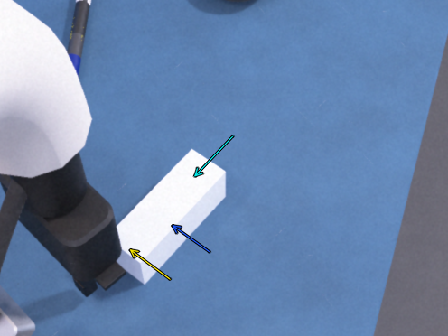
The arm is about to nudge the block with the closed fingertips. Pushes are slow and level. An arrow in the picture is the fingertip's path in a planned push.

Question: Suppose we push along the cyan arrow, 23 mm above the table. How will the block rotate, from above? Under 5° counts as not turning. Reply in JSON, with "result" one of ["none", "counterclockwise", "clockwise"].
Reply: {"result": "none"}
